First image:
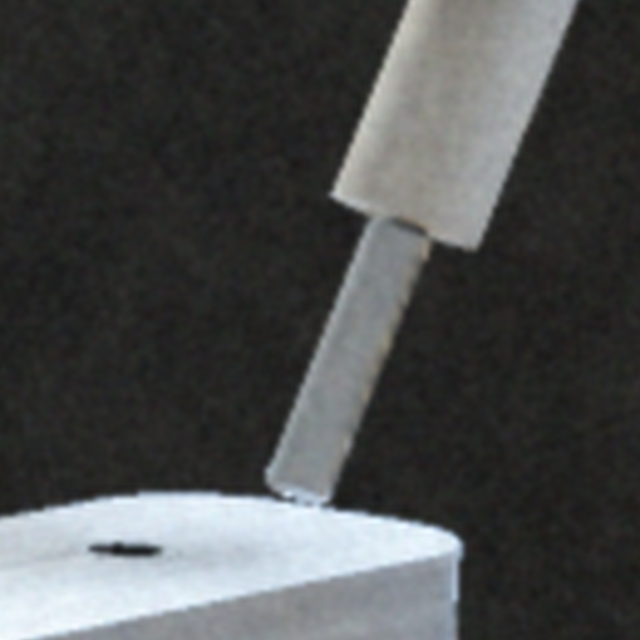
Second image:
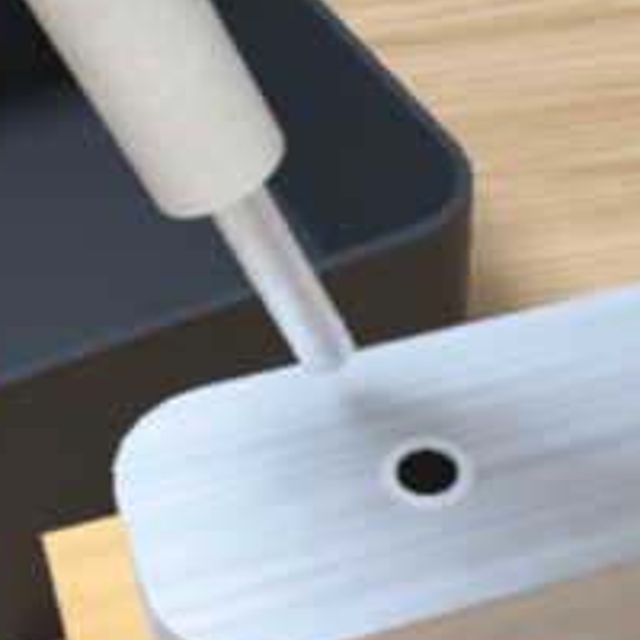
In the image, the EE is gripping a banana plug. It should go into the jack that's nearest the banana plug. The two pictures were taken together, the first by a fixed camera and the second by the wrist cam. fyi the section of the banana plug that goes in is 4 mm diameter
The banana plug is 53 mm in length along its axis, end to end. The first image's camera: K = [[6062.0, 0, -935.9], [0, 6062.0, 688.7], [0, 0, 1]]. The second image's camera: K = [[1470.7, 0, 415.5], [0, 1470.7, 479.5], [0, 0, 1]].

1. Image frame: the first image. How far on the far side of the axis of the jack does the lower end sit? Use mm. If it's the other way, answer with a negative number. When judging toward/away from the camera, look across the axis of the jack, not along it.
-2.2
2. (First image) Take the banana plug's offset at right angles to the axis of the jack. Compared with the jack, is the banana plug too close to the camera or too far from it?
Too close
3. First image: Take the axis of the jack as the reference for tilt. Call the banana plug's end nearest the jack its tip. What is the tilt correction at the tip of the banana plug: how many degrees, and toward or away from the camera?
11° away from the camera
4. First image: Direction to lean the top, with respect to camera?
Toward the camera.
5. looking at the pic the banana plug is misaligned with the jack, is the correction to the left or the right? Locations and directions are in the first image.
to the left
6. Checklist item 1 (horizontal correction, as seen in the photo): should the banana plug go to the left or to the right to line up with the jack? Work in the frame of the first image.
Left
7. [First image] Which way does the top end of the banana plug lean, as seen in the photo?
Right
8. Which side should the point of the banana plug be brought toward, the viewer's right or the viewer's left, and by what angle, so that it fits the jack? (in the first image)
The viewer's right, 19°
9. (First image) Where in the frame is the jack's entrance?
(125, 550)
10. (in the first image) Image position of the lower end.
(293, 498)
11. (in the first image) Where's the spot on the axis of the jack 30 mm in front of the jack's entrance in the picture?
(147, 64)
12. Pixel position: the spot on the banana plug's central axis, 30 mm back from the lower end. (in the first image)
(478, 36)
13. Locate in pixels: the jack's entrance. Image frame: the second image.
(427, 472)
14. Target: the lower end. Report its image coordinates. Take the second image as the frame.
(331, 359)
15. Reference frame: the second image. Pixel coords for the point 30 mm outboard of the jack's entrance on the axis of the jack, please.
(434, 122)
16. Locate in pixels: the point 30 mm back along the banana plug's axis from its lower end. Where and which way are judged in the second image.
(126, 11)
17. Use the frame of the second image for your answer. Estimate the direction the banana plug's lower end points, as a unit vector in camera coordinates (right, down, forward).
[0.37, 0.63, 0.68]
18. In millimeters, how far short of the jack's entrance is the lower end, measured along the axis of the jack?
4.1 mm
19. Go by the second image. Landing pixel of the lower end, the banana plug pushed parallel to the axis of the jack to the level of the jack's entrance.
(333, 398)
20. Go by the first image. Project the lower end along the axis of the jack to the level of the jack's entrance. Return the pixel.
(290, 563)
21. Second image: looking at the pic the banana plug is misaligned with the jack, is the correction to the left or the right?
to the right
